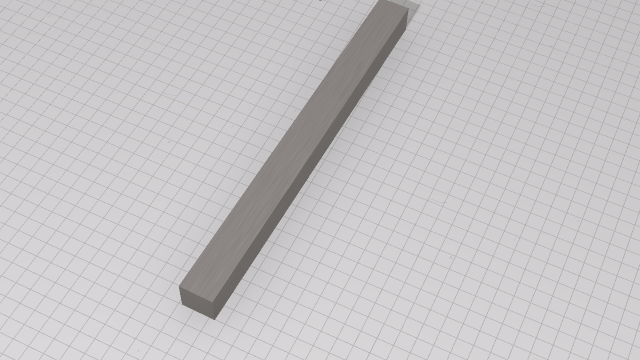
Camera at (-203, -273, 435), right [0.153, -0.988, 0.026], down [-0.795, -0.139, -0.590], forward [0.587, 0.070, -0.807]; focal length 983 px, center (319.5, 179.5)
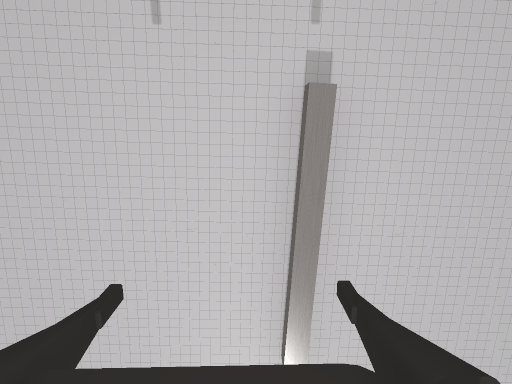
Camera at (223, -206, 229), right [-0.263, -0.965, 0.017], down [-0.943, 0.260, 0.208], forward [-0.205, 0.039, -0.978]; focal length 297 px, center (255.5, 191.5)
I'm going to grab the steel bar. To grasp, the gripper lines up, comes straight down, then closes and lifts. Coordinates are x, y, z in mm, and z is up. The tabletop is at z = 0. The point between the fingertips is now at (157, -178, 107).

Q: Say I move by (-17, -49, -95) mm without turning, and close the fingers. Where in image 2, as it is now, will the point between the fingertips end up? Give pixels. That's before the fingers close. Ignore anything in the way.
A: (306, 227)

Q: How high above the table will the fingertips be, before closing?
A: 11 mm

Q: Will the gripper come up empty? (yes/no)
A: no
